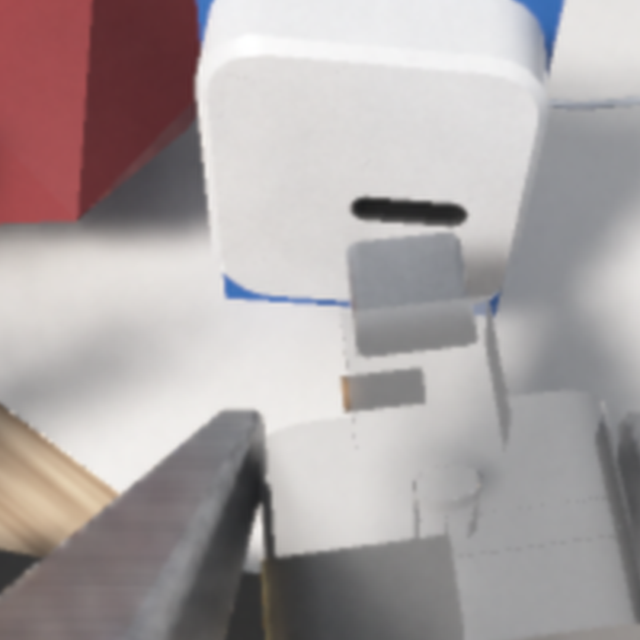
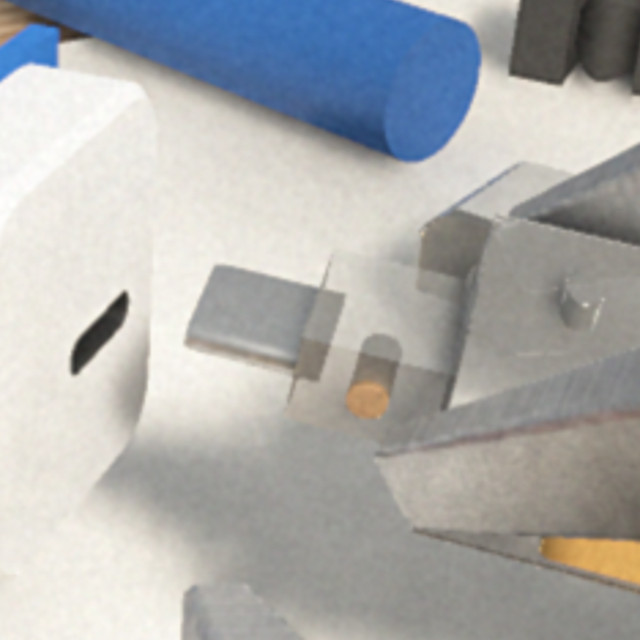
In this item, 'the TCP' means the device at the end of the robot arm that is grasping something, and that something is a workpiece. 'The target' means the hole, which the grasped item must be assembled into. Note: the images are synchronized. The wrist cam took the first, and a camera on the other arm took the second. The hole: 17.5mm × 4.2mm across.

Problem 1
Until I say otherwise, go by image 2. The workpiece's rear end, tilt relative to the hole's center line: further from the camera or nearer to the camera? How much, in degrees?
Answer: 11° further
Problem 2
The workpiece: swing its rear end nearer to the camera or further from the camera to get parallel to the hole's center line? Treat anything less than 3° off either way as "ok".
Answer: nearer
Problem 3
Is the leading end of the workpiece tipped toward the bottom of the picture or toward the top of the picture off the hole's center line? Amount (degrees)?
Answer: 1° up
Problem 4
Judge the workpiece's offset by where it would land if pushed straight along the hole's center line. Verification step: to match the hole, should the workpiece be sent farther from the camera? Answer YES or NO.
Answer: YES
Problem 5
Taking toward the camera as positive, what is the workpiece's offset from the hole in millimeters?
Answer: 5.4 mm
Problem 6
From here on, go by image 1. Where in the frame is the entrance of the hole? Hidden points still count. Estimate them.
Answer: (409, 212)
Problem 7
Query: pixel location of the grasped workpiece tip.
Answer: (402, 243)
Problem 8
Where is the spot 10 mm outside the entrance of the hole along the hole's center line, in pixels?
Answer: (407, 259)
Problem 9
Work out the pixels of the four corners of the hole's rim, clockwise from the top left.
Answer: (355, 198), (464, 207), (461, 224), (354, 216)
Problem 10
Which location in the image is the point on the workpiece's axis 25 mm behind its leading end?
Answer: (425, 394)
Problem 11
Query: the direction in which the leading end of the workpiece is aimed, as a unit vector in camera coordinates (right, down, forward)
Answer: [-0.15, -0.87, 0.47]
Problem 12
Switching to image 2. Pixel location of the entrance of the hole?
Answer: (100, 332)
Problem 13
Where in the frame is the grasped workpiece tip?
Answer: (199, 303)
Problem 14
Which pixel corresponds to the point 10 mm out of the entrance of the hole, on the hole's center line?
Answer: (169, 349)
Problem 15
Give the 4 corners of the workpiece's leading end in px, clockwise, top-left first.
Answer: (216, 259), (212, 281), (182, 350), (185, 327)
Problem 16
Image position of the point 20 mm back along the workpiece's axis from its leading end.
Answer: (353, 342)
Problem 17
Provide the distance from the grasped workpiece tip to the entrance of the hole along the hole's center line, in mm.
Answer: 14.4
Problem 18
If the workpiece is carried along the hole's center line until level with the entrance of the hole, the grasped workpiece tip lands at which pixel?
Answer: (97, 280)
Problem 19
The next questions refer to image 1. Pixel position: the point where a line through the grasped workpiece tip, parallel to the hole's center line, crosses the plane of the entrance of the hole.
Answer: (405, 173)
